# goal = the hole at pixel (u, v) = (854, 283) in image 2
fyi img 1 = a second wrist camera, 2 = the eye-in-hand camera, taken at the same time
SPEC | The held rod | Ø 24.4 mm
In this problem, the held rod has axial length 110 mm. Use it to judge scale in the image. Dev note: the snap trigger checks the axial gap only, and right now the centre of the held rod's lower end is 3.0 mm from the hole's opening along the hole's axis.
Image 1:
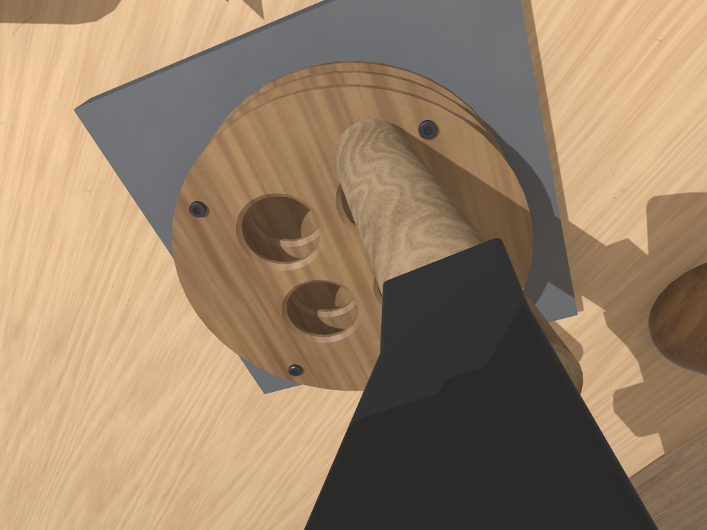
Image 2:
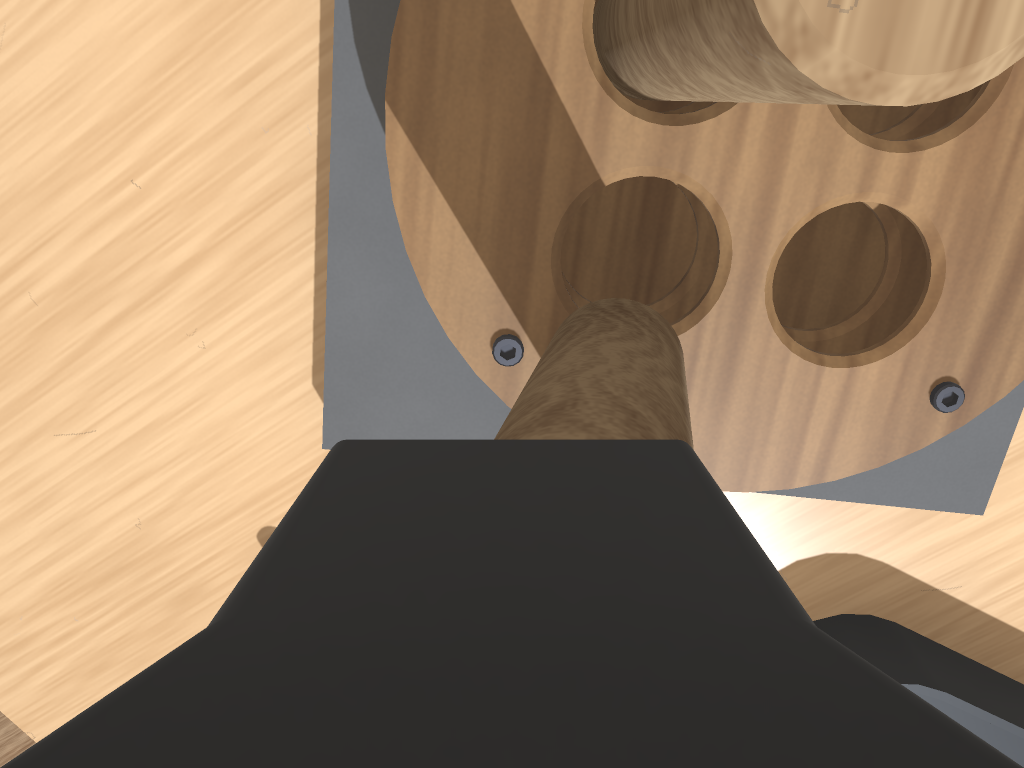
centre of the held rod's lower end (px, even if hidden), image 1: (370, 154)
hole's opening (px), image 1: (280, 233)
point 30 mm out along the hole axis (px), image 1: (267, 282)
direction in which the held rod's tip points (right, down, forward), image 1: [-0.17, -0.53, 0.83]
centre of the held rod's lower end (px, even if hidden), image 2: (615, 362)
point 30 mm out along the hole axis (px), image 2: (942, 331)
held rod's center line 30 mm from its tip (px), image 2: (604, 415)
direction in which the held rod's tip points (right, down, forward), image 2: [0.18, -0.29, 0.94]
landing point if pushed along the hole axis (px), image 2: (613, 356)
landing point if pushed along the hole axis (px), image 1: (370, 151)
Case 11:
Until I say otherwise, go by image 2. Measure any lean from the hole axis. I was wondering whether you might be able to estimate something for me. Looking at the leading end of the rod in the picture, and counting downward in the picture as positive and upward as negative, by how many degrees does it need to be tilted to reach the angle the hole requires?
-3°
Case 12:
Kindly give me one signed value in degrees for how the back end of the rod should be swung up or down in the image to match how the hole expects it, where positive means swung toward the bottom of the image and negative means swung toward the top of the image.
+3°
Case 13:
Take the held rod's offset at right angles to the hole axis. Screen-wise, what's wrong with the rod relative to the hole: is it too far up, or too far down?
It's too far down on the screen.
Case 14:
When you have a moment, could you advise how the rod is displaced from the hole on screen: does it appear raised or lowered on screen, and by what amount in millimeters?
Lowered, 13.9 mm
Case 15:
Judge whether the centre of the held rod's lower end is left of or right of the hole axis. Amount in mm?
left, 42.8 mm
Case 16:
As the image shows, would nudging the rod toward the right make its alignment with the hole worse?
No
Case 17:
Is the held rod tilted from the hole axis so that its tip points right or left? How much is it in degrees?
right, 11°
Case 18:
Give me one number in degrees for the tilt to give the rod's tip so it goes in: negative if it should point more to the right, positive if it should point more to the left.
+11°
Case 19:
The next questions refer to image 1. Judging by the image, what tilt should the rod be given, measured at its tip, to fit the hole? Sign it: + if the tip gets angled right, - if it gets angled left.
11°
